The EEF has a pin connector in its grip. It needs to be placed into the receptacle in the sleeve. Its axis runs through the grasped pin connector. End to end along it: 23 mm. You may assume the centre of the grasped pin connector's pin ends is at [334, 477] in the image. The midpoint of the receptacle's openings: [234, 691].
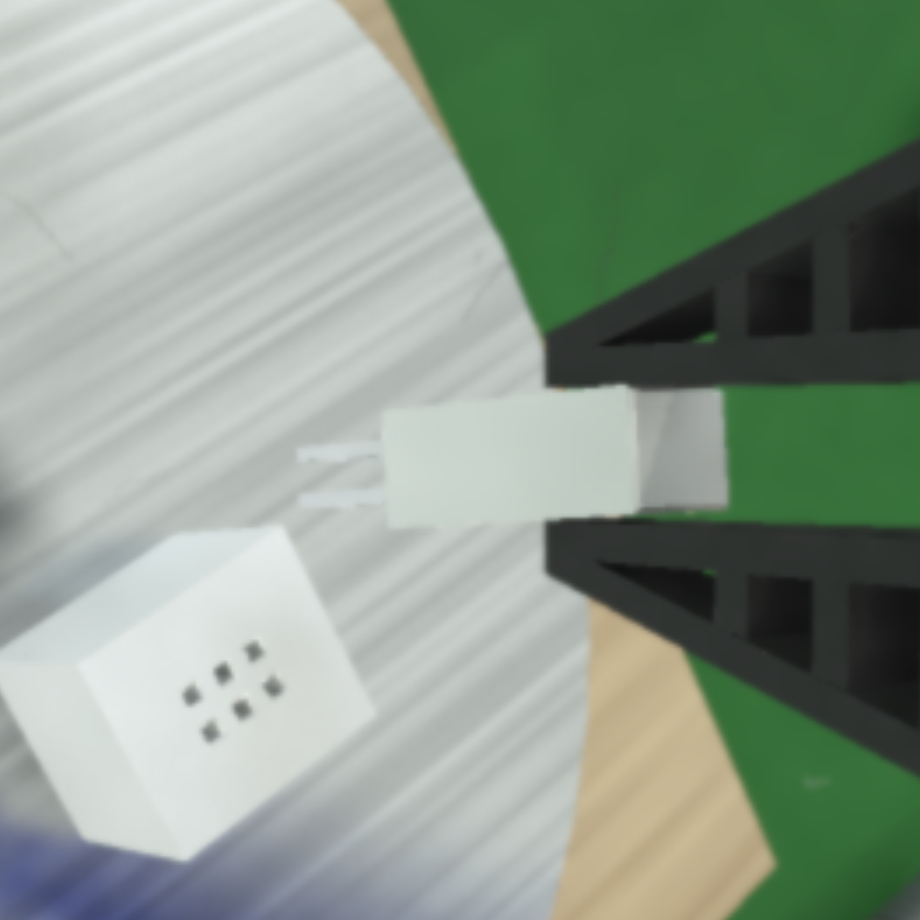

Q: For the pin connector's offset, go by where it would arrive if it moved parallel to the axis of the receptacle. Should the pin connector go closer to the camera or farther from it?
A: Closer
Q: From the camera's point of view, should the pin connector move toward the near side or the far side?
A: Toward the near side.
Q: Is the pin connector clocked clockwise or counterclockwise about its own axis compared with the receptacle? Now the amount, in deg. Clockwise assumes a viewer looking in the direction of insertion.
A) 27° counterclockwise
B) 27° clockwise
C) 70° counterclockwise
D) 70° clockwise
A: B
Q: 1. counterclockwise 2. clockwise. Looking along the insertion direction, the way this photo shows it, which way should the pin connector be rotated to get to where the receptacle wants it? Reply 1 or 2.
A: 1
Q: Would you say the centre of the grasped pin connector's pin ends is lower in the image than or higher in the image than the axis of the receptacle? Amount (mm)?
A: higher, 12.2 mm
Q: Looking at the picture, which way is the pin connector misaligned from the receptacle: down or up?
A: Up
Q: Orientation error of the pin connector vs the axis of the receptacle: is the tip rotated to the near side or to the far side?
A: near side
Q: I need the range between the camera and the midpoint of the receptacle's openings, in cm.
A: 11.3 cm
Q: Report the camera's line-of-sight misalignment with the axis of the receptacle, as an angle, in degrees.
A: 31°
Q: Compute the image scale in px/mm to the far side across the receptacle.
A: 14.4
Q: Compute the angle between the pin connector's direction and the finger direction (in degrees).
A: 11°
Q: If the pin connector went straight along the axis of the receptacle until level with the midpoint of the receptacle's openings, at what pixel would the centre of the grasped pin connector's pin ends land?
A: [248, 487]
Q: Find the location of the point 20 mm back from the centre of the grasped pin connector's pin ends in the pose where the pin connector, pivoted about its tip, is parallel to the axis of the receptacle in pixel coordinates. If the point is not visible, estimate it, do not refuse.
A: [570, 449]
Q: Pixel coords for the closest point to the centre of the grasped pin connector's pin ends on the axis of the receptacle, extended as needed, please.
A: [320, 695]
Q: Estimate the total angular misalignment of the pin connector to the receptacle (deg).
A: 13°
